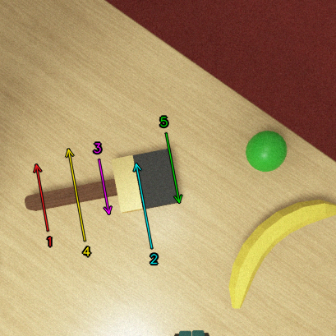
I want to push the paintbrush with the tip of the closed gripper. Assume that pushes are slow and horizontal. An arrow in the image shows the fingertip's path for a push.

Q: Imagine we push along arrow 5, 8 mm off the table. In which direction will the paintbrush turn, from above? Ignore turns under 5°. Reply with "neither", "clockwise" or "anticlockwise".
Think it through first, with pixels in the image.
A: The push goes from [166, 133] to [179, 202].
In the image, it goes mostly down.
The center of mass is at [120, 186].
The push's line passes right of the center of mass.
Pushing down, right of the center of mass, turns it clockwise.
Answer: clockwise
